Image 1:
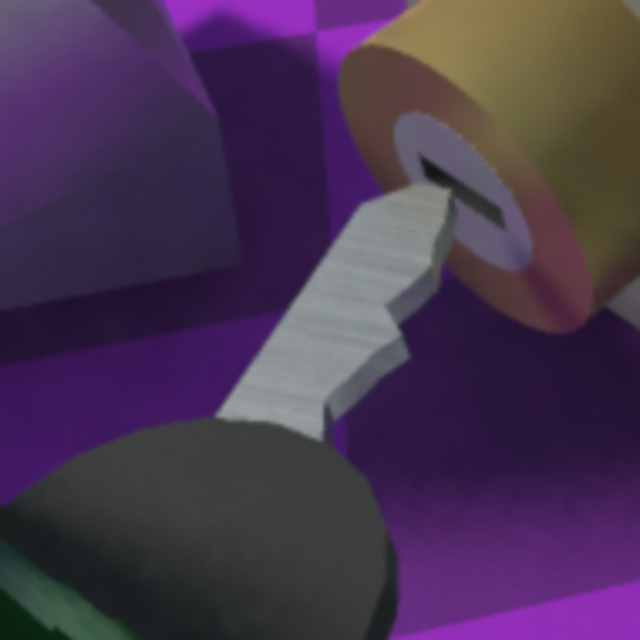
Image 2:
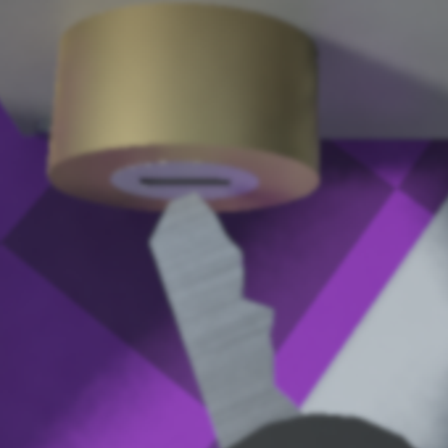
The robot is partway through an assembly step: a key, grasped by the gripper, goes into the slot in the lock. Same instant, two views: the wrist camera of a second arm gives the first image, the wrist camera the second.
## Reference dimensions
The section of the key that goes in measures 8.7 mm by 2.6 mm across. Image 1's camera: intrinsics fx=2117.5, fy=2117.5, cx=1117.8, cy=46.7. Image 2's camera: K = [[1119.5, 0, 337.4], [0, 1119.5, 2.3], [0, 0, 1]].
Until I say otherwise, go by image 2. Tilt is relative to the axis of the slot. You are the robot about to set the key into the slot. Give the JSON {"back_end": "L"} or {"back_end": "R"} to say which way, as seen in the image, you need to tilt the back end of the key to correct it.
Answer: {"back_end": "L"}
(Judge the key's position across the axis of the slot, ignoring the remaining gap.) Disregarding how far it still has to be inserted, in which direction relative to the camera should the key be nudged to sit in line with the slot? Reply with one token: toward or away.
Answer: away
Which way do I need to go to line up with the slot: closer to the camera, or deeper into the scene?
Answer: Deeper into the scene.
